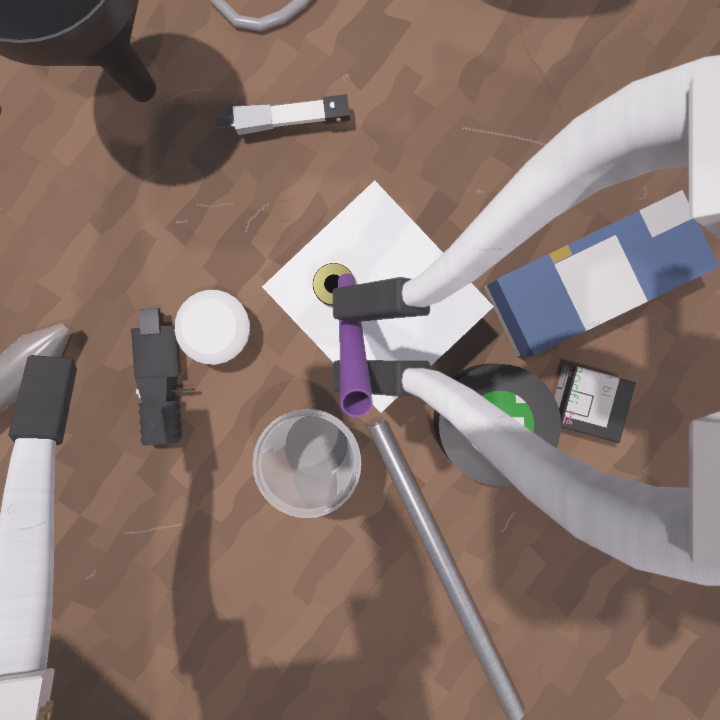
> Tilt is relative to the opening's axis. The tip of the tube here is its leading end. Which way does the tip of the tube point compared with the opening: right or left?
Left

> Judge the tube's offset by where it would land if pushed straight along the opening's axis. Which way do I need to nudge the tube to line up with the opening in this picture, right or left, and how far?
Left, 5 mm

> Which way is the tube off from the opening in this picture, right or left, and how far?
Right, 5 mm

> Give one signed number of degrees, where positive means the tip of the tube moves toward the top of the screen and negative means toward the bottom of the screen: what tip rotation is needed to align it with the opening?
-25.8

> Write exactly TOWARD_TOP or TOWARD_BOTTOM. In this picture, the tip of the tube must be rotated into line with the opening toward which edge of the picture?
TOWARD_BOTTOM

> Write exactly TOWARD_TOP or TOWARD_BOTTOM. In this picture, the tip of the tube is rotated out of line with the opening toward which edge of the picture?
TOWARD_TOP
